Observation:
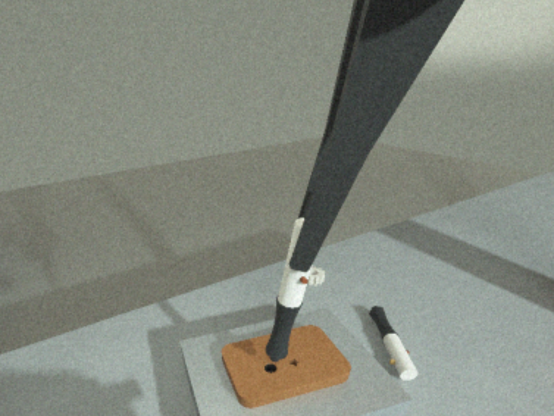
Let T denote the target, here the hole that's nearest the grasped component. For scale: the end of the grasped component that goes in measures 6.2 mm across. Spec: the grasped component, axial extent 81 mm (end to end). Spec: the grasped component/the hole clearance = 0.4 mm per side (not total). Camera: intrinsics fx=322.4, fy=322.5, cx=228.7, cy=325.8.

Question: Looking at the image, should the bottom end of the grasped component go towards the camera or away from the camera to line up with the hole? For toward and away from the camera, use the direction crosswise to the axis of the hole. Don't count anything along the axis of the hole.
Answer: Away

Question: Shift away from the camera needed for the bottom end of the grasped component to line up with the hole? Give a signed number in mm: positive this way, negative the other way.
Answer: 2

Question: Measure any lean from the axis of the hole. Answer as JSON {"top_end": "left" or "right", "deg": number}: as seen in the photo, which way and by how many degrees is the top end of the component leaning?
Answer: {"top_end": "right", "deg": 7}

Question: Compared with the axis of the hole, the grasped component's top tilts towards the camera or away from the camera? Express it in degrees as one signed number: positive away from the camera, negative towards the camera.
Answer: -1

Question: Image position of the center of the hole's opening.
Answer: [270, 368]

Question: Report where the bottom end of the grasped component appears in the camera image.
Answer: [274, 358]

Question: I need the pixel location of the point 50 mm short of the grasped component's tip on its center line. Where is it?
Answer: [293, 286]

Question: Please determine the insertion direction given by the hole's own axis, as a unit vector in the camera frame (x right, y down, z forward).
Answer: [0.04, 0.77, 0.63]

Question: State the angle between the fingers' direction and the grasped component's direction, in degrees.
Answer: 7 degrees

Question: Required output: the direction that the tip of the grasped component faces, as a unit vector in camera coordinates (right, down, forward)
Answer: [-0.08, 0.75, 0.66]

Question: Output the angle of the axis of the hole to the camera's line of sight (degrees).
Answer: 43 degrees

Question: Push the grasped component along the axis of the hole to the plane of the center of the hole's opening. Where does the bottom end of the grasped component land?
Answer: [273, 371]

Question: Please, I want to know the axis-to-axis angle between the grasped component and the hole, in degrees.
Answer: 7 degrees
